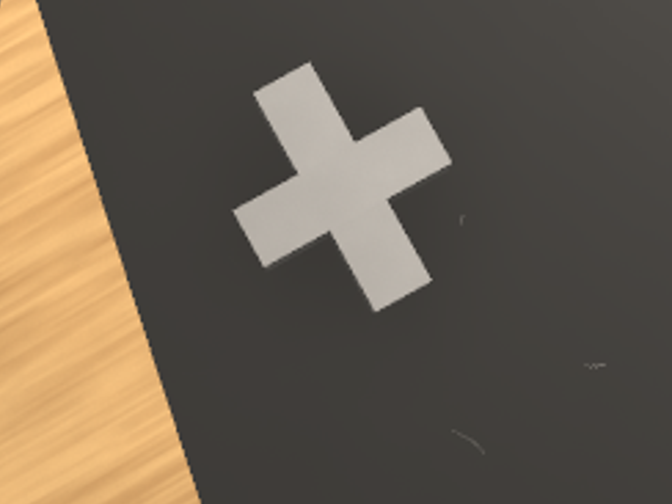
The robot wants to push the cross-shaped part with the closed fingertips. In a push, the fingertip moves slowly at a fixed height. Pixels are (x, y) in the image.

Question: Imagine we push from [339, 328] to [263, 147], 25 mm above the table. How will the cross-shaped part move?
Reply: It slides, and turns clockwise by about 55° (seen from above).
